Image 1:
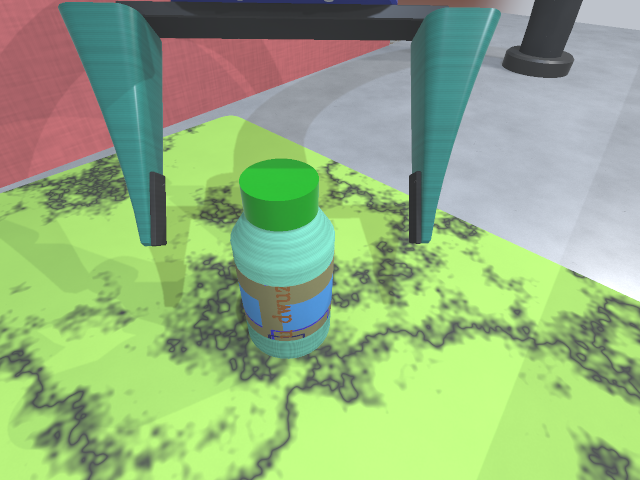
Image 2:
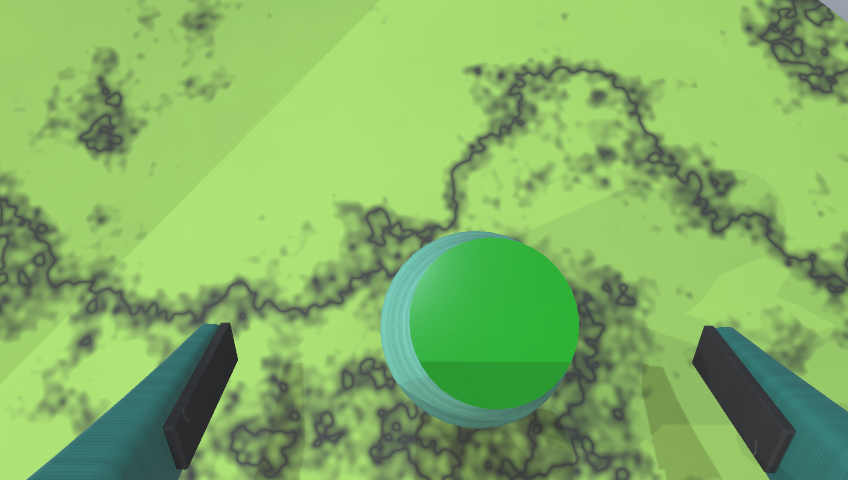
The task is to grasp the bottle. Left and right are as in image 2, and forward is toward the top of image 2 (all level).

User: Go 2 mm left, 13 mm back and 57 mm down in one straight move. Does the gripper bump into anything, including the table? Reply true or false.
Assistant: true
